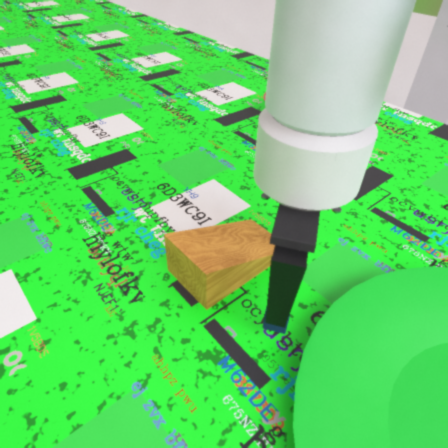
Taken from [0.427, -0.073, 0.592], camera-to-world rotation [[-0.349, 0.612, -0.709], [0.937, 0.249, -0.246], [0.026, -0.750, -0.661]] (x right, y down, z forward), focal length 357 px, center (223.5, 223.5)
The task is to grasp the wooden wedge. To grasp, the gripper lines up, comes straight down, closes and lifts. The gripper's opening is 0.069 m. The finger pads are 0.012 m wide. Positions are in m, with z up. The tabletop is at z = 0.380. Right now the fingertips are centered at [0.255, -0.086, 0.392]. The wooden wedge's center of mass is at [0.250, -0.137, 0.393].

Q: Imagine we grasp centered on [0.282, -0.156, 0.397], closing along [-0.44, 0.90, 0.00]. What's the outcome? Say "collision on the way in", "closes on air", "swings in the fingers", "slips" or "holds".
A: collision on the way in
